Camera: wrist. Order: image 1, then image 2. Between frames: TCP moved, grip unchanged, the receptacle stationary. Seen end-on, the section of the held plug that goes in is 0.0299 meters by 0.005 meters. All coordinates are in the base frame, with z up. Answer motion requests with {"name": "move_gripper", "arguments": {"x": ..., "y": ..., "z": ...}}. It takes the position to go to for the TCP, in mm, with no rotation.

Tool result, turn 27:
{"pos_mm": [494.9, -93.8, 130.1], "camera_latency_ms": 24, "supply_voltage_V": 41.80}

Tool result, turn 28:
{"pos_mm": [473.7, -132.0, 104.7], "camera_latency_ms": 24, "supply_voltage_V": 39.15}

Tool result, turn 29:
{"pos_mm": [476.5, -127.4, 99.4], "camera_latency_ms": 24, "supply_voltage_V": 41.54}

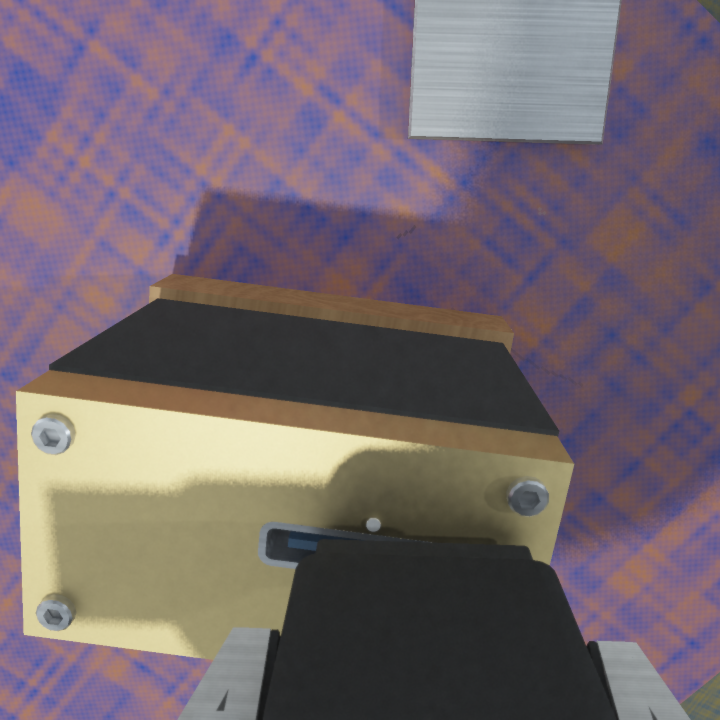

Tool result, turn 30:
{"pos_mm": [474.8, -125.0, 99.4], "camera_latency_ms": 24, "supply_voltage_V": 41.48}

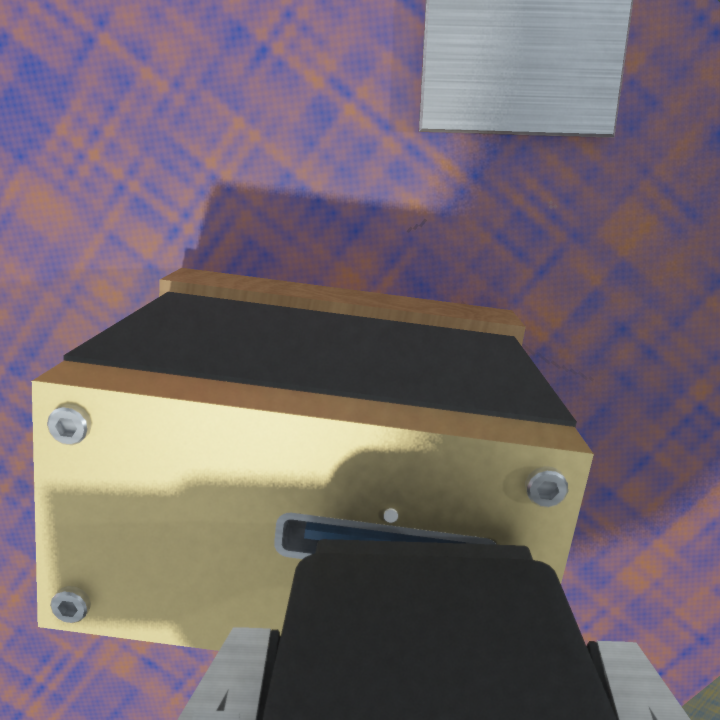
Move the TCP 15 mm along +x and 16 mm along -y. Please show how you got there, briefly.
Now at [474.8, -125.0, 99.4]
Move by [15.0, -16.0, 0.0]
x: 474.8 + 15.0 = 489.8
y: -125.0 - 16.0 = -141.0
z: 99.4 + 0.0 = 99.4
Answer: {"name": "move_gripper", "arguments": {"x": 489.8, "y": -141.0, "z": 99.4}}
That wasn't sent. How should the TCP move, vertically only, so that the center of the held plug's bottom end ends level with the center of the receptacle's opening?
{"name": "move_gripper", "arguments": {"x": 474.8, "y": -125.0, "z": 97.5}}
